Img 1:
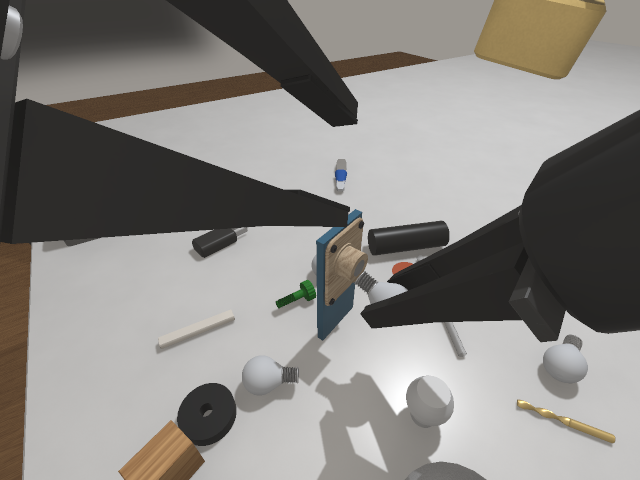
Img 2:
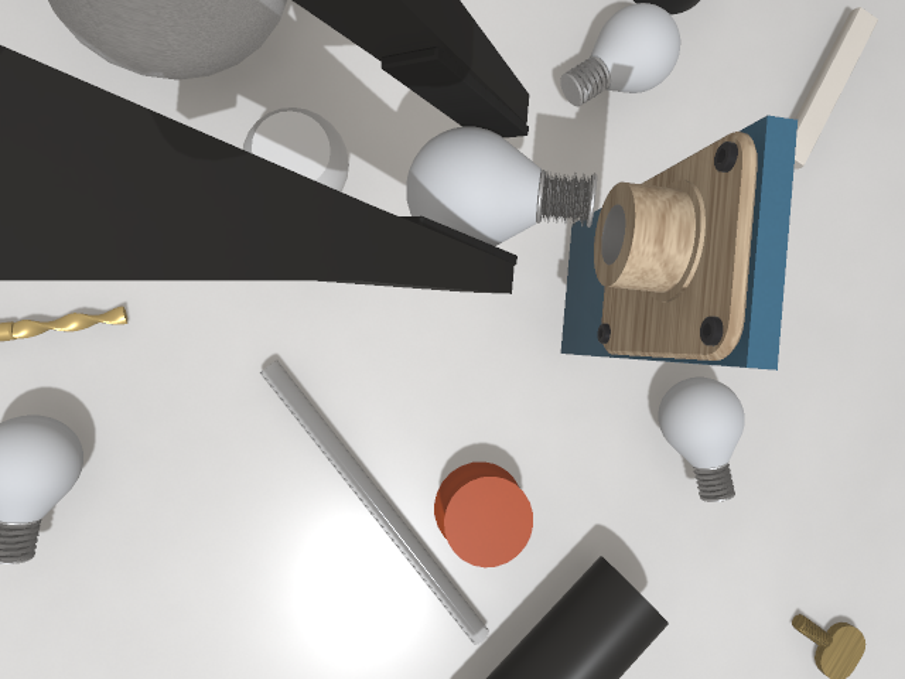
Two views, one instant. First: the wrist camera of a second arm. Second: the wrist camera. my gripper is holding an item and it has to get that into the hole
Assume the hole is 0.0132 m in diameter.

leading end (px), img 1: (359, 277)
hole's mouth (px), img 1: (359, 268)
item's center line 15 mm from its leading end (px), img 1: (377, 291)
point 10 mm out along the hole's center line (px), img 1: (371, 274)
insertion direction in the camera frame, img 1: [-0.78, -0.40, 0.48]
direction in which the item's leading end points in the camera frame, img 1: [-0.74, -0.61, 0.29]
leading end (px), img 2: (593, 200)
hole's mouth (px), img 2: (612, 234)
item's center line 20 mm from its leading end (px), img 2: (502, 193)
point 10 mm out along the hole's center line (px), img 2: (568, 229)
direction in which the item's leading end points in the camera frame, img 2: [0.98, 0.11, -0.14]
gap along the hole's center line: 5 mm
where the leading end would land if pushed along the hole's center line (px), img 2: (615, 203)
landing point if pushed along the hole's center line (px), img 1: (353, 274)

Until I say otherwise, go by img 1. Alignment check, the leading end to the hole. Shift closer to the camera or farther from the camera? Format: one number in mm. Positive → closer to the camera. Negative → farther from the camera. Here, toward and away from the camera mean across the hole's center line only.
-4

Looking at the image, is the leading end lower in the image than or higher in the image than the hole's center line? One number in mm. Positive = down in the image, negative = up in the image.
5

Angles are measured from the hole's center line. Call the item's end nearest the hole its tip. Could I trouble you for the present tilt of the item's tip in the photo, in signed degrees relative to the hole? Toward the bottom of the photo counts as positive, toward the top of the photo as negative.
-12°

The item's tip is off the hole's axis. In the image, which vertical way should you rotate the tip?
Down

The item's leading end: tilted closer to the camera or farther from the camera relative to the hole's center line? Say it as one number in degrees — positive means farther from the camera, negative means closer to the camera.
-12
